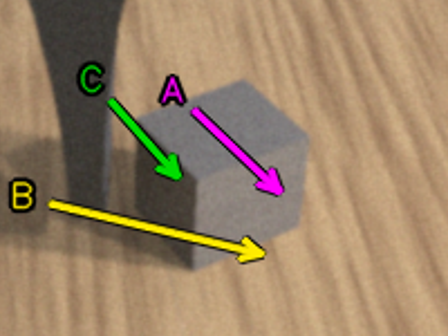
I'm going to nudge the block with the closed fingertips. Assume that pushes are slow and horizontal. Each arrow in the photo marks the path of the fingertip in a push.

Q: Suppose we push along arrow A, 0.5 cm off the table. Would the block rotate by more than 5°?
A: Yes
